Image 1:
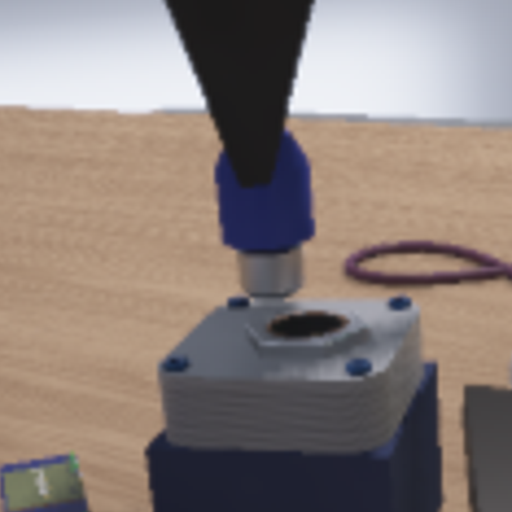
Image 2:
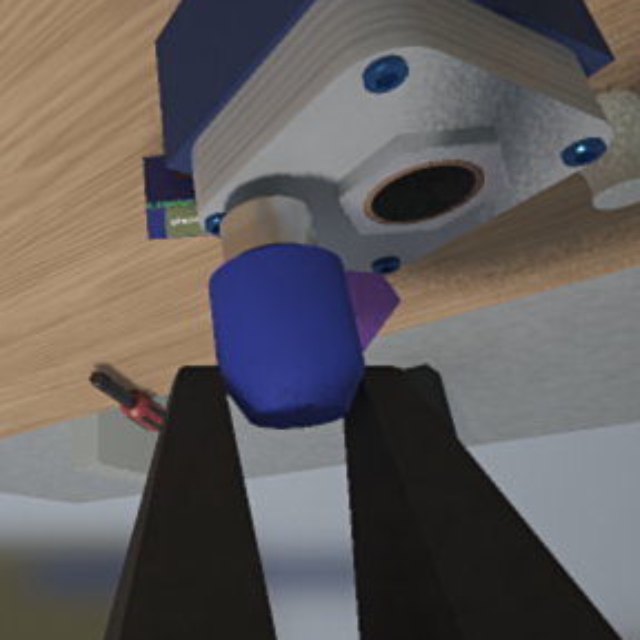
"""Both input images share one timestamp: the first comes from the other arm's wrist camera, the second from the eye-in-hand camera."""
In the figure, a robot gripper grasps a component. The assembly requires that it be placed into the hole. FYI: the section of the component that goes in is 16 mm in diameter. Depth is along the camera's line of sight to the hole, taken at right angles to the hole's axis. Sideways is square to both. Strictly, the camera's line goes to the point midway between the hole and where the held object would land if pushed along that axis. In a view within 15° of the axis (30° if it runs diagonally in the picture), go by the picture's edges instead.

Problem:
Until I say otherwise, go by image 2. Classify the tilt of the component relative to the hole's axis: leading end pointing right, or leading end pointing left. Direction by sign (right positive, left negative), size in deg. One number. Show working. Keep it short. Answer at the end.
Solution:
Leading end at [262, 211]
30 mm back along its center line: [288, 365]
If it were straight, that would be at [288, 365]
The difference has a component of 0.0 px left
At about 6.46 px/mm, that's 0.0 / 6.46 = 0.0 mm
Its back end leans asin(0.0 / 30) = 0° that way
Answer: 0
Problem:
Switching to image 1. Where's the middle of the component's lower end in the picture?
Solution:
[273, 293]
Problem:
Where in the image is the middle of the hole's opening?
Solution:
[307, 324]
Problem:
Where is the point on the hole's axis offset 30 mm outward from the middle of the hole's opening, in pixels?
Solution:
[296, 192]
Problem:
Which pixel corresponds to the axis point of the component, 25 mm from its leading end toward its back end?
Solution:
[264, 192]
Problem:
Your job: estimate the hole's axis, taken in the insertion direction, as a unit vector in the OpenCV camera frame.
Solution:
[0.08, 0.93, 0.35]
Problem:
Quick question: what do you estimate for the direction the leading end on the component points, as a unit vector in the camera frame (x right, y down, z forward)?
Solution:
[0.08, 0.93, 0.35]
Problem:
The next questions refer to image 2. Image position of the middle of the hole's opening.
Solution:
[421, 194]
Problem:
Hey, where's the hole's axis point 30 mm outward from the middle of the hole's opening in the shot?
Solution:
[470, 352]
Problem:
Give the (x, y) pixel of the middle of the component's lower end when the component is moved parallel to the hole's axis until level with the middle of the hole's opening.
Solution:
[262, 211]
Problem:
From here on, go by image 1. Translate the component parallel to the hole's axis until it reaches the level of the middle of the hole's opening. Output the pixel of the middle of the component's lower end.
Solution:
[273, 294]
